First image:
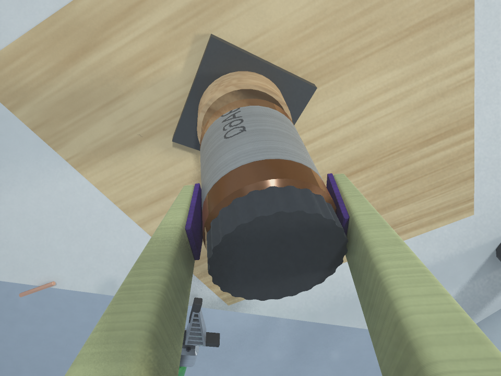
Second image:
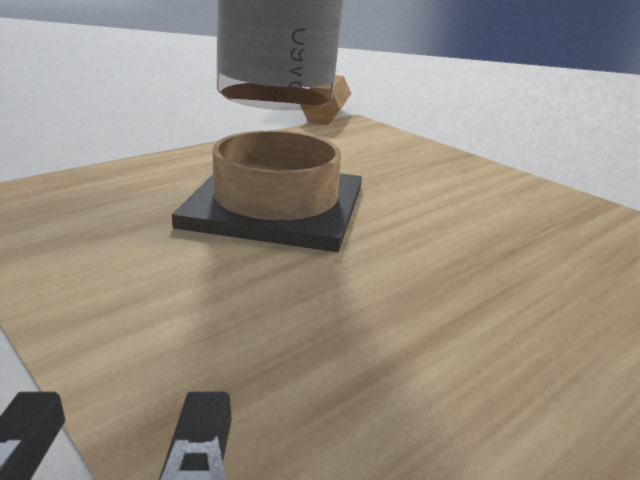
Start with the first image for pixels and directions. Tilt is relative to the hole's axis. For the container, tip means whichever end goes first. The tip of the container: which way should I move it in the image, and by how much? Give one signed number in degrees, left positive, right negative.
-2°
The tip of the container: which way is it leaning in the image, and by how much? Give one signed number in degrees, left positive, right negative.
2°
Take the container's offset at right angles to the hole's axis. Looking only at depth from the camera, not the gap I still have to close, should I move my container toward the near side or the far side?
Toward the far side.
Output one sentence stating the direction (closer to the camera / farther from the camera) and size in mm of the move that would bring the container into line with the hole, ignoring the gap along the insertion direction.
Move it 6.1 mm farther from the camera.
